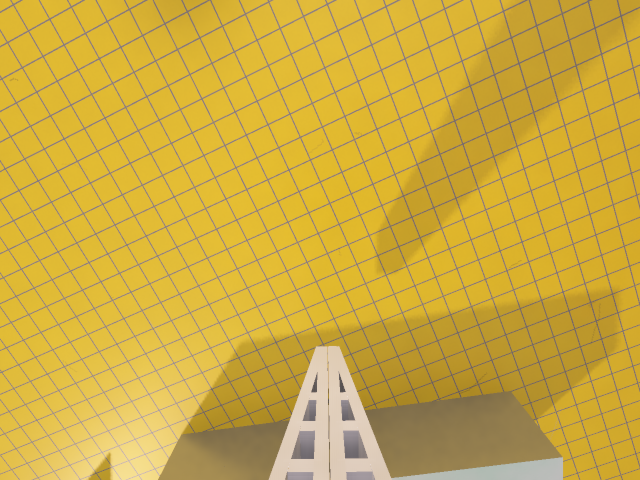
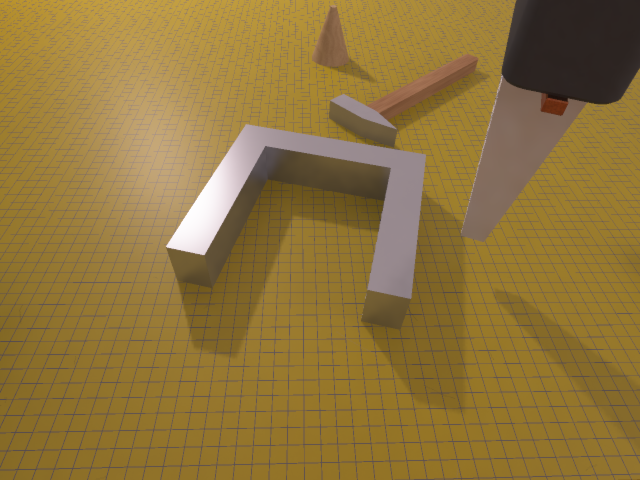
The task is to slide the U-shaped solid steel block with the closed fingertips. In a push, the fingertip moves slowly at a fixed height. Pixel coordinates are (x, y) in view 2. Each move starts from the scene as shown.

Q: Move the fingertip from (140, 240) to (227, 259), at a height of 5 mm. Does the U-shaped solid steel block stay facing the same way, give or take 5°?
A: No.

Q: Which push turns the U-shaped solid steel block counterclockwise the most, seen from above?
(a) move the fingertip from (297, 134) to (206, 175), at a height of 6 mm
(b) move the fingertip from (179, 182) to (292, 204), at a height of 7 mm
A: (a)

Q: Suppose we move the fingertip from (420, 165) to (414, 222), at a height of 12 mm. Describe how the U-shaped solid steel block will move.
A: It slides, and turns clockwise by about 25° (seen from above).

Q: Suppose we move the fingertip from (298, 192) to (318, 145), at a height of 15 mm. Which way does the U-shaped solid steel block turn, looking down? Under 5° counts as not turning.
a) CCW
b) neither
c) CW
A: c

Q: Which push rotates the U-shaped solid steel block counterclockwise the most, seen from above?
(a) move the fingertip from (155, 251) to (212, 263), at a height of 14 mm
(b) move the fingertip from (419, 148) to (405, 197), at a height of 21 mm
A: (a)

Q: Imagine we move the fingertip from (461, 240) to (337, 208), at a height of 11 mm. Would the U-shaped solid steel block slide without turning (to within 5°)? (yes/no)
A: yes
